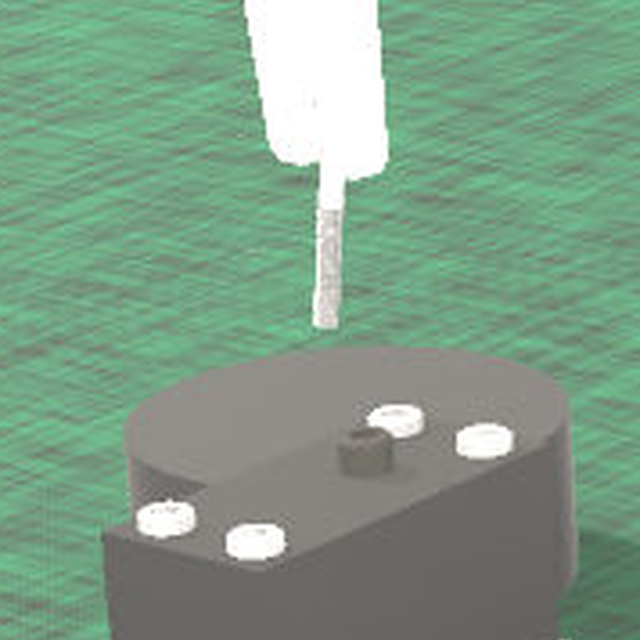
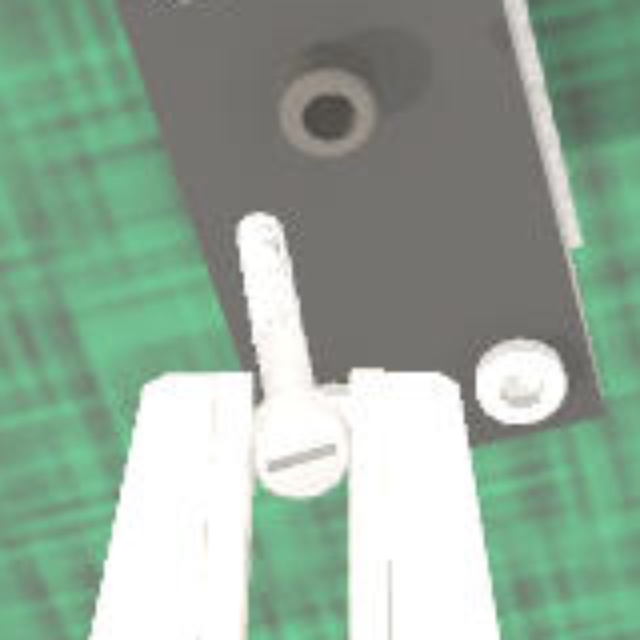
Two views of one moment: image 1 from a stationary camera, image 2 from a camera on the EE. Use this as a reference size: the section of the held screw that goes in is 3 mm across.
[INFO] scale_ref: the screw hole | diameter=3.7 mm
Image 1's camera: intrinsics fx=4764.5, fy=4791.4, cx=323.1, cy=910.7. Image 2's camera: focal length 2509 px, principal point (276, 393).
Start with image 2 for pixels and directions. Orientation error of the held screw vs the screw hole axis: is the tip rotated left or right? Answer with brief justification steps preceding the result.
Tip at (259, 232)
20 mm back along its center line: (289, 392)
If it were straight, that would be at (263, 416)
The difference has a component of 27.2 px right
At about 17.55 px/mm, that's 27.2 / 17.55 = 1.5 mm
Its back end leans asin(1.5 / 20) = 4° that way, so its tip points left
So: left

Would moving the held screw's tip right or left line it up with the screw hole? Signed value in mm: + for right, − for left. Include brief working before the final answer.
Tip at (259, 232), screw hole at (329, 117)
Gap along the axis ≈ 12.7 mm
Pushed straight in, it lands at (257, 134)
Its miss has a component of 72.9 px left
Scale that way ≈ 14.78 px/mm
Offset = 72.9 / 14.78 = 4.9 mm
So: 4.9

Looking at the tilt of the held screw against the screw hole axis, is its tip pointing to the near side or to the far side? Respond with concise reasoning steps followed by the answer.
If it were straight, the held screw would be seen about 32° from end-on
It's seen about 28° from end-on
Its back end leans 32 - 28 = 4° to the near side, so its tip points to the far side
So: far side

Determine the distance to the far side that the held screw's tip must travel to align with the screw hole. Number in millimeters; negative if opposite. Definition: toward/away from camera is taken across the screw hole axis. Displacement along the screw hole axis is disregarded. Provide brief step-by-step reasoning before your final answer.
Image 2: tip at (259, 232), screw hole at (329, 117)
Image 1: tip at (326, 324), screw hole at (364, 434)
Let g be the gap along the axis, d the offset away from image 2's camera, and s the offset to the right in image 2
s ≈ -4.9 mm
In image 2 it looks 6.9 mm out along the axis: 0.49 g + 0.87 d + 0.03 s = 6.9
In image 1 it looks 13.2 mm out along the axis: 0.95 g - 0.18 d - 0.26 s = 13.2
Solving: g = 12.7 mm, d = 0.9 mm
So: -0.9
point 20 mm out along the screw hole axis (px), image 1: (353, 271)
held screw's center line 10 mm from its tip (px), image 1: (329, 242)
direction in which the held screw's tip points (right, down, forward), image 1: [-0.04, 0.90, 0.43]
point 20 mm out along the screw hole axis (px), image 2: (341, 276)
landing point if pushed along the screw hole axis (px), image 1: (333, 426)

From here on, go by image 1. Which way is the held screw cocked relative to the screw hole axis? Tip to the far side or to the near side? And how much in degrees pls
far side, 1°
